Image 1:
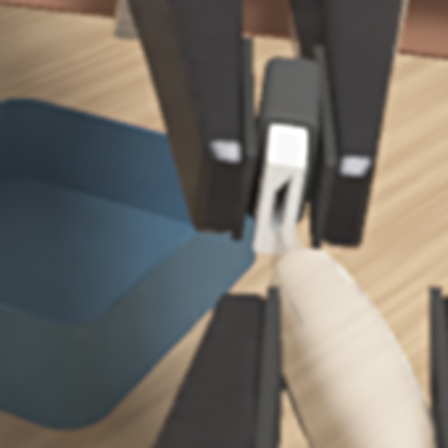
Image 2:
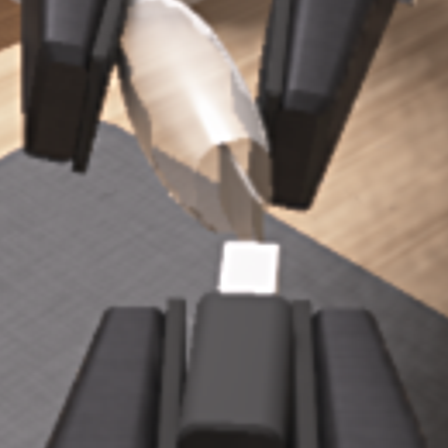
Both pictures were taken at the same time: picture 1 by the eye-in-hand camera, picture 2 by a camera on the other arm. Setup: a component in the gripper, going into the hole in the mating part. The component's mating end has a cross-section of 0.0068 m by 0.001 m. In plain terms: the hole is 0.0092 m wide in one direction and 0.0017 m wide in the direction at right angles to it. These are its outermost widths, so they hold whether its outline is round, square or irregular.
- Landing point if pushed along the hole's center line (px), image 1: (280, 198)
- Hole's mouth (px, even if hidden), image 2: (251, 308)
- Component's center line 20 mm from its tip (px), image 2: (194, 118)
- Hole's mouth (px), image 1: (278, 209)
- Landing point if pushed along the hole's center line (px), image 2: (251, 293)
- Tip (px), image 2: (258, 229)
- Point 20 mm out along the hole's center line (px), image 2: (265, 174)
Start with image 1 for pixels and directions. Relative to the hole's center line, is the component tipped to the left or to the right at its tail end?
Right
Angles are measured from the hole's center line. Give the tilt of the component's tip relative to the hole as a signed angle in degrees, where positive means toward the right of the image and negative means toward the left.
-20°
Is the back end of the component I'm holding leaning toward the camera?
No.
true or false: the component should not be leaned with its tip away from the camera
false
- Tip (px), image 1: (277, 243)
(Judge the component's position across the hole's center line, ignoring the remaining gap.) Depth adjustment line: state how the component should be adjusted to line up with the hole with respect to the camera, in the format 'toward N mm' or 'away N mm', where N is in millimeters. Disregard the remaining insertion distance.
away 1.4 mm
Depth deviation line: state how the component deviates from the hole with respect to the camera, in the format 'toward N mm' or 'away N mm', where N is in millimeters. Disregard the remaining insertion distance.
toward 1.4 mm
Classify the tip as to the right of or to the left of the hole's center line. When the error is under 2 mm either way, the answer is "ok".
ok
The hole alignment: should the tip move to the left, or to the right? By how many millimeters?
Left, 0.1 mm
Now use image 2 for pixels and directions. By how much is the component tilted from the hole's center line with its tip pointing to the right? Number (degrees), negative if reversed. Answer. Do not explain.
20
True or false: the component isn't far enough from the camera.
True
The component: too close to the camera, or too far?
Too close
